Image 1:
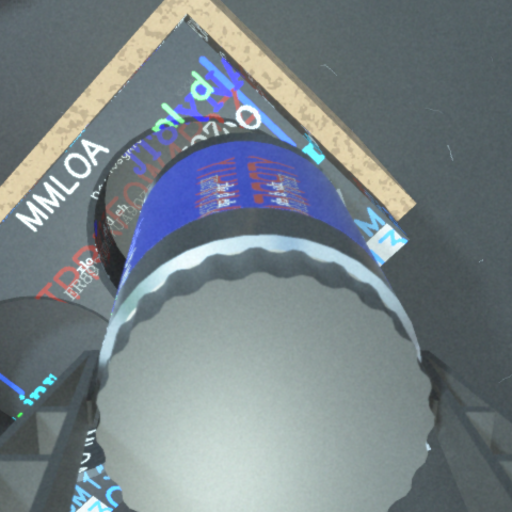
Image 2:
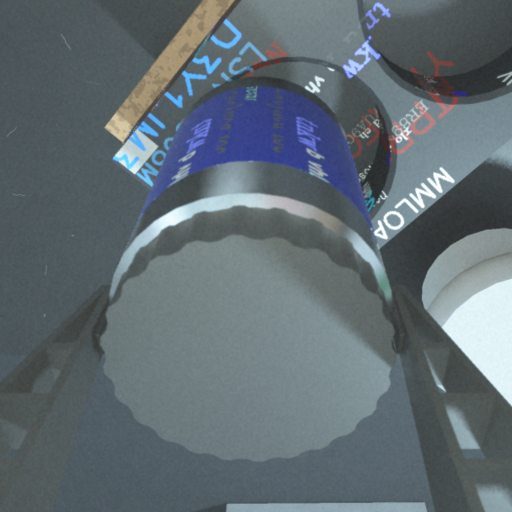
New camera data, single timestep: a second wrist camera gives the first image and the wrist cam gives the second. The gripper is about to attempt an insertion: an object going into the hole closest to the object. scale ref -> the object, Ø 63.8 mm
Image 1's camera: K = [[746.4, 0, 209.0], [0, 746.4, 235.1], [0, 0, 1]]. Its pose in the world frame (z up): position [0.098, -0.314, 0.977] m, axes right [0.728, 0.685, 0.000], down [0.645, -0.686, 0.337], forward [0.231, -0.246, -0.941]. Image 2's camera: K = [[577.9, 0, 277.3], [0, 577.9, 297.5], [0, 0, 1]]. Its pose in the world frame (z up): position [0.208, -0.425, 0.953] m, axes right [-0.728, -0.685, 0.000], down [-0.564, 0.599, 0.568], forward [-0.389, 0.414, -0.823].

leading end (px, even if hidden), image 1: (240, 231)
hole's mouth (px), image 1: (204, 232)
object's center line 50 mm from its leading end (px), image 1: (248, 297)
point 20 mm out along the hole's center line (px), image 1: (203, 256)
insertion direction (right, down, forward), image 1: [0.00, -0.34, 0.94]
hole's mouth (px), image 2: (293, 165)
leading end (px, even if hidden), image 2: (261, 167)
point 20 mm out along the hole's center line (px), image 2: (294, 189)
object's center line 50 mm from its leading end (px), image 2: (257, 234)
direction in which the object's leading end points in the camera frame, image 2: [0.00, -0.57, 0.82]
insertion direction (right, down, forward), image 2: [0.00, -0.57, 0.82]
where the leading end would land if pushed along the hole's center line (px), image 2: (261, 167)
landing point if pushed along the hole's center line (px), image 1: (240, 231)
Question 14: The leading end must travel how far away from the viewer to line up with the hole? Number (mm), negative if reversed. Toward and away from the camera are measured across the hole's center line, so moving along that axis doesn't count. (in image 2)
-0.6
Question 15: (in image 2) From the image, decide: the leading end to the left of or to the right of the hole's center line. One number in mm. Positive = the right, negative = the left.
-11.5
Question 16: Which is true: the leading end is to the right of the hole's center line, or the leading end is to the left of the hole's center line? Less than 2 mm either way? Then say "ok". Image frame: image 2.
left
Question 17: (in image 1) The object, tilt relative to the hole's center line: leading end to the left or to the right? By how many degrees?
0°
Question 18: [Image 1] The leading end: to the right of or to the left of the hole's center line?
right
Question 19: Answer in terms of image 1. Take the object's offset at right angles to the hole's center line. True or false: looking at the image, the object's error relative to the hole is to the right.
True
